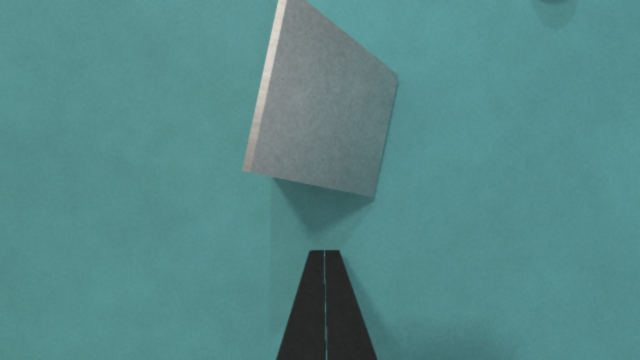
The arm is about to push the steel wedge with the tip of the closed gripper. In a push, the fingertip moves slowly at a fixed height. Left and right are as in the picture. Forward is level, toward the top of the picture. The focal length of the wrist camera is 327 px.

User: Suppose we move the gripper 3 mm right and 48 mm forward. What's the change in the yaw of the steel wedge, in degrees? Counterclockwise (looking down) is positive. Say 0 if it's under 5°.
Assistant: 19

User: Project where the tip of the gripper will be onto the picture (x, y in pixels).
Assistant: (333, 121)

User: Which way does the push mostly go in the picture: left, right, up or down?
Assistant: up

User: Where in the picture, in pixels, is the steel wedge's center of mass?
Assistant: (318, 114)
